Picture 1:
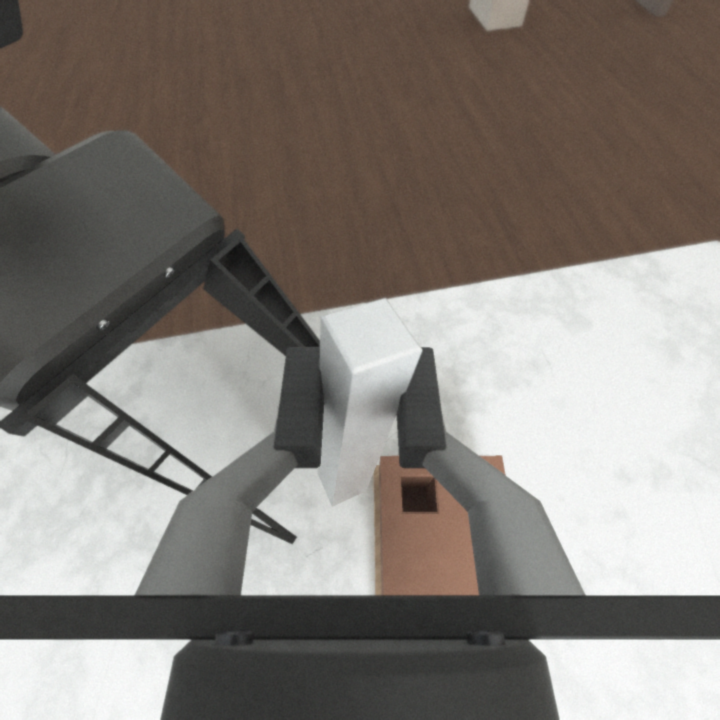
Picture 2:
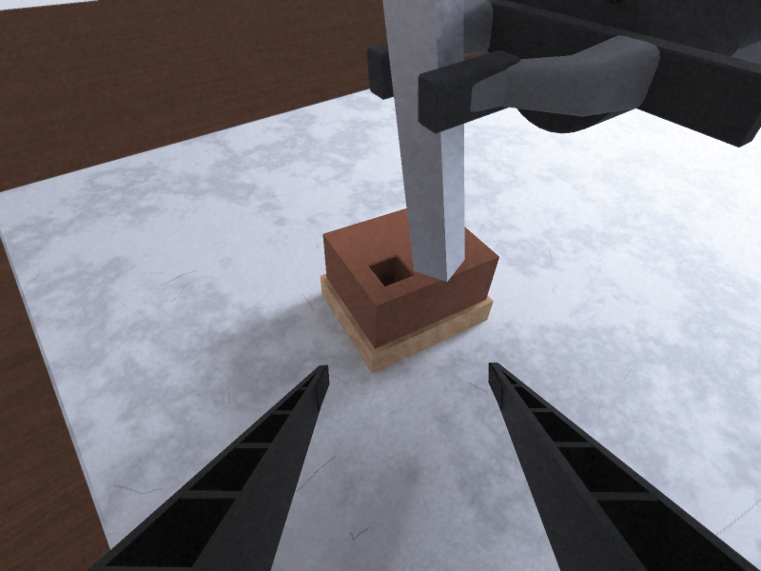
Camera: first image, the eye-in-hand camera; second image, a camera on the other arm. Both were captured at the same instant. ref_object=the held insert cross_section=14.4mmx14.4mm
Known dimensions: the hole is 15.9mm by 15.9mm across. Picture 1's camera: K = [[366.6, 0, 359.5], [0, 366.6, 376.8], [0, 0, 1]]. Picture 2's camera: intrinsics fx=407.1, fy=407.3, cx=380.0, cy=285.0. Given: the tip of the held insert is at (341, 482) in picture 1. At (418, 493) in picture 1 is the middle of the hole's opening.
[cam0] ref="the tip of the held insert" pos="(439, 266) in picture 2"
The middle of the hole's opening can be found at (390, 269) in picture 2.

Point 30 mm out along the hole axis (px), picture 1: (428, 481)
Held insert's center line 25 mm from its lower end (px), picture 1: (346, 458)
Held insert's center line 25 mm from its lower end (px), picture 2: (436, 211)
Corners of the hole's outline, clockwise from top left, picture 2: (368, 265), (396, 255), (413, 274), (384, 285)
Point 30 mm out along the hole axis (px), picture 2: (394, 219)
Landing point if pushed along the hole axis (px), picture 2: (430, 316)
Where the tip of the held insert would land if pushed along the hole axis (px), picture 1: (345, 494)
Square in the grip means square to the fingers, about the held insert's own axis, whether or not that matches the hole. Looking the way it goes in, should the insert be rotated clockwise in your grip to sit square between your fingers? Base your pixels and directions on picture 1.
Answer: Yes
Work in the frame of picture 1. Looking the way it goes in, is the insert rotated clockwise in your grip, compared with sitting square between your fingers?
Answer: No
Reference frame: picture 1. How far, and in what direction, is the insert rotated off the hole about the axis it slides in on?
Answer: 26 degrees counterclockwise
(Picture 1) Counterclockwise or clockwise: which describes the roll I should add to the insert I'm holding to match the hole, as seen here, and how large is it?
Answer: Clockwise, 26°.
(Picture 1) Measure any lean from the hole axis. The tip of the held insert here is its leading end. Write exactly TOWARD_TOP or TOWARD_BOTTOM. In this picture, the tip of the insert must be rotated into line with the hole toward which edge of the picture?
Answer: TOWARD_TOP
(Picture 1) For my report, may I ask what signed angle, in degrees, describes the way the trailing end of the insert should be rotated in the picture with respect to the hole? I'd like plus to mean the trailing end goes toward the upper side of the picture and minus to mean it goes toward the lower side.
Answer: -7°
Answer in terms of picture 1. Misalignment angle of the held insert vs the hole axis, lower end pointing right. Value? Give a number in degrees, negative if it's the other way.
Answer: -7
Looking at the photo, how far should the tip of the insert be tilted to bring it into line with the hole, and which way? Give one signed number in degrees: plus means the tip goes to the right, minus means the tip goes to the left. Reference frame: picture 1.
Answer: 7°
